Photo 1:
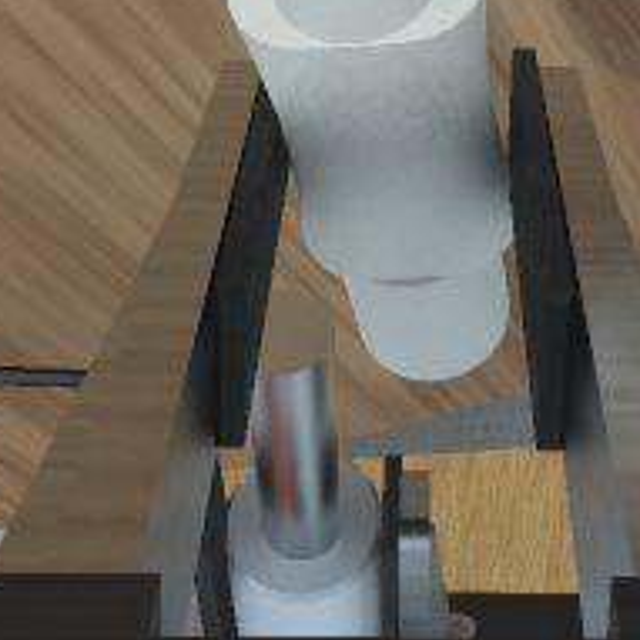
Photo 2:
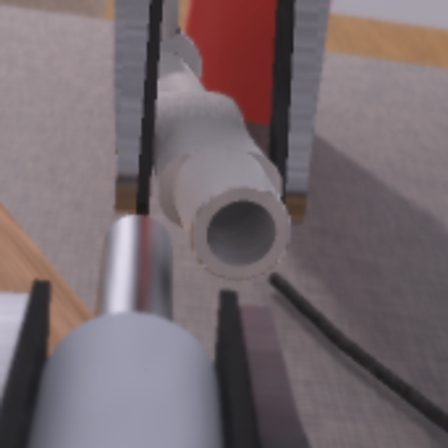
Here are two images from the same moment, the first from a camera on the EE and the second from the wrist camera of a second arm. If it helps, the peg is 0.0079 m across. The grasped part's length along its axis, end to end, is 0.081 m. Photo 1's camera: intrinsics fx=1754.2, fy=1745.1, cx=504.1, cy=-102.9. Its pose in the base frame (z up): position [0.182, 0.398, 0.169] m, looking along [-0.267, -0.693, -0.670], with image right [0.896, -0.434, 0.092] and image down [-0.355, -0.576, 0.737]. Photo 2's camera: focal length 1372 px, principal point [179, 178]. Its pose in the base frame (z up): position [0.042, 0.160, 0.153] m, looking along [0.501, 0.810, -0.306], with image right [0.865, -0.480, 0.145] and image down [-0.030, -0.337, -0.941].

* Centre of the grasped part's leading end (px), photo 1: [434, 312]
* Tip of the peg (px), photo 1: [286, 330]
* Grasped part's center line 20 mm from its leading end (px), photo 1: [402, 177]
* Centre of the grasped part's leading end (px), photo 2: [241, 233]
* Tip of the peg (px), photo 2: [137, 247]
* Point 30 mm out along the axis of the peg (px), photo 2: [142, 170]
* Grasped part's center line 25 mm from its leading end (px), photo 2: [208, 165]
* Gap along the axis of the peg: 4.6 mm
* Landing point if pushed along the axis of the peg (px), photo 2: [243, 247]
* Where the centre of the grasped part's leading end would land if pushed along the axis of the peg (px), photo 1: [433, 340]
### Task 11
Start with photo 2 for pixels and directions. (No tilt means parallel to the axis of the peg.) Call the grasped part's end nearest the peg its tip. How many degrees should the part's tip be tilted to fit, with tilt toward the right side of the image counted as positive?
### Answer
-7°
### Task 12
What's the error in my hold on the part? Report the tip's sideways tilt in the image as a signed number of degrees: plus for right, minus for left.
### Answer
7°
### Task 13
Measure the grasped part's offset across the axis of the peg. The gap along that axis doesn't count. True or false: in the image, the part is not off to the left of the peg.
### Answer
True
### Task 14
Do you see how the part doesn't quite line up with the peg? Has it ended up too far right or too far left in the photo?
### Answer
It's ended up too far right.
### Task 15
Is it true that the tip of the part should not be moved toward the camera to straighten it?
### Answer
No
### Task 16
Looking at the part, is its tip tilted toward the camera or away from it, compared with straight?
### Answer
away
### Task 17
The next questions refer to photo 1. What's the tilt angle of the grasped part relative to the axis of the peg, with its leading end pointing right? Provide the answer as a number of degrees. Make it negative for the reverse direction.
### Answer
8
